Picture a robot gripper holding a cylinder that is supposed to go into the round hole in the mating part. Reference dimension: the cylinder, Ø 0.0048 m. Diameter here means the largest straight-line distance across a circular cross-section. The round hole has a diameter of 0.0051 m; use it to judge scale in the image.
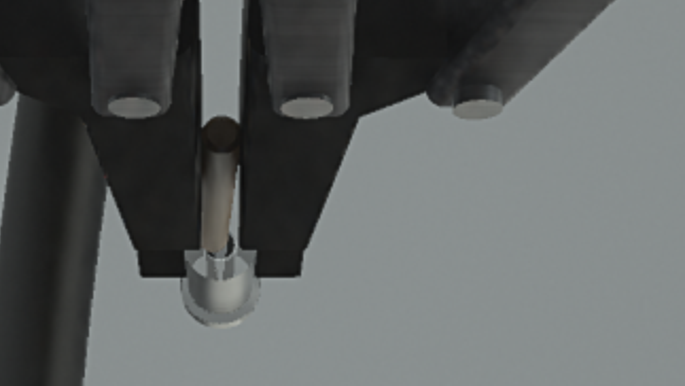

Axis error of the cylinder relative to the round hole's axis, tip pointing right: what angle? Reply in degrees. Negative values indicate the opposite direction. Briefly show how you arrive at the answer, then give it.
Tip at (213, 239)
50 mm back along its center line: (219, 162)
If it were straight, that would be at (211, 129)
The difference has a component of 8.0 px right
At about 7.72 px/mm, that's 8.0 / 7.72 = 1.0 mm
Its rear end leans asin(1.0 / 50) = 1° that way, so its tip points left
Final answer: -1
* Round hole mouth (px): (220, 244)
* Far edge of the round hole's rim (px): (220, 230)
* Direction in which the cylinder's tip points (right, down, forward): [-0.08, 0.22, 0.97]
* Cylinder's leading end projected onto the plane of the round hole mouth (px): (213, 246)
